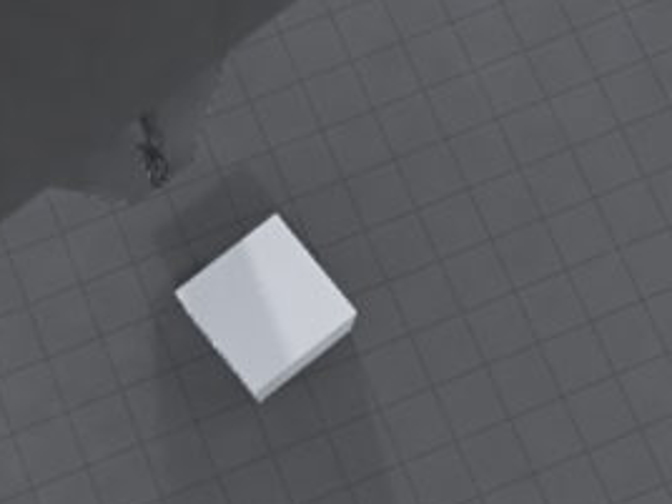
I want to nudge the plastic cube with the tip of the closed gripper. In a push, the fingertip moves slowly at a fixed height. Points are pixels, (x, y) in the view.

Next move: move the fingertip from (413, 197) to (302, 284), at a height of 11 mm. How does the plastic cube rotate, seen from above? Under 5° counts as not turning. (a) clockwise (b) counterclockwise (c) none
c

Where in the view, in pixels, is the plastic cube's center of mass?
(267, 312)
